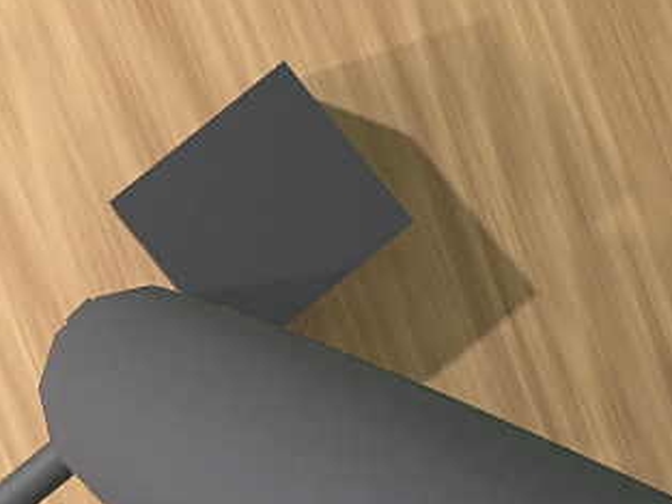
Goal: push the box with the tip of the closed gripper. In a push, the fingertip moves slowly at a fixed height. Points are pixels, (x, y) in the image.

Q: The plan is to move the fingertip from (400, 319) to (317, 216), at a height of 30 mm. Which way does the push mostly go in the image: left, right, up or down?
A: up

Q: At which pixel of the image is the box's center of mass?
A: (259, 218)

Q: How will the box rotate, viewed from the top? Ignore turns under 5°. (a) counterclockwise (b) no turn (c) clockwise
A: a
